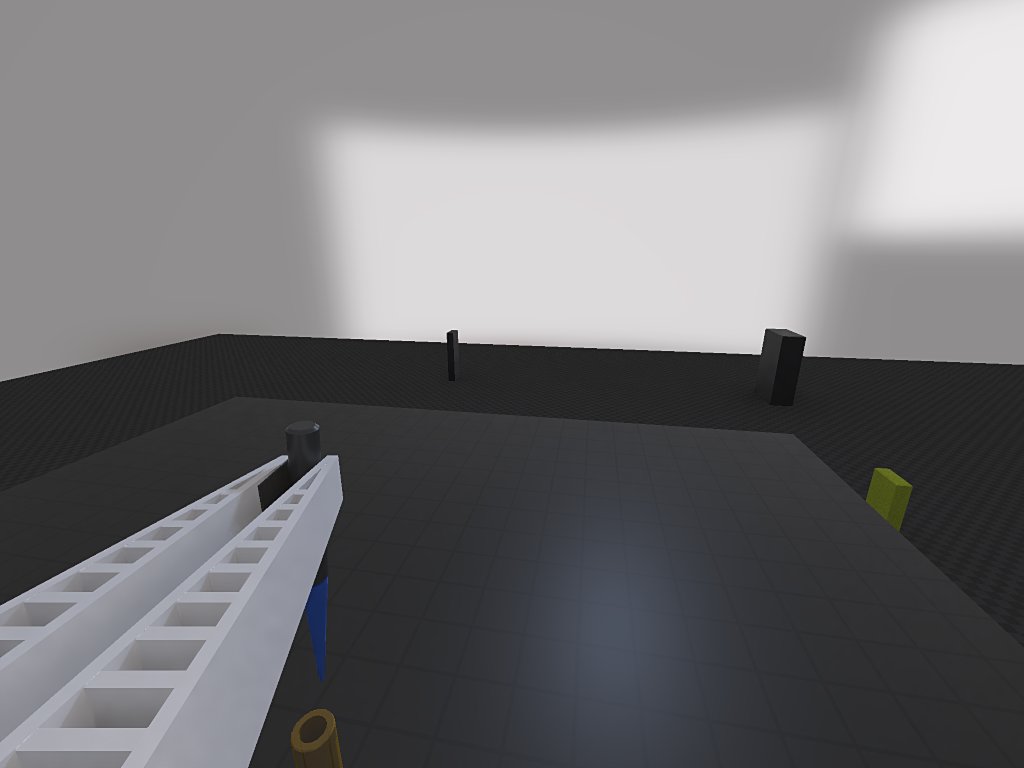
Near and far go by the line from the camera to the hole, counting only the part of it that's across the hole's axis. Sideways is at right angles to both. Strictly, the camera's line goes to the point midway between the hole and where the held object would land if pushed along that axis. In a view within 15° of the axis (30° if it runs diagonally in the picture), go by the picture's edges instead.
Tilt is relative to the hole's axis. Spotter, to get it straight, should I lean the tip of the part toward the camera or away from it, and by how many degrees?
Toward the camera, 2°

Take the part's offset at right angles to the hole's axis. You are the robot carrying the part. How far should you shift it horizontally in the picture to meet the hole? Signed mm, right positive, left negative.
-5.6 mm

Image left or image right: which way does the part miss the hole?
Image right

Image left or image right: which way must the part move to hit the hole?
Image left

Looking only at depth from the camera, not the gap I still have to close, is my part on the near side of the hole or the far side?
It's on the far side.

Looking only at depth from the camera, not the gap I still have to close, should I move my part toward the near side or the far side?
Toward the near side.

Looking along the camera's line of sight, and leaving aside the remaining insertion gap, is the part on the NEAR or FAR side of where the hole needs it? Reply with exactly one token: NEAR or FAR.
FAR

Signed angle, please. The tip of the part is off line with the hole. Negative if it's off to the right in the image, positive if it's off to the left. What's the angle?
3°
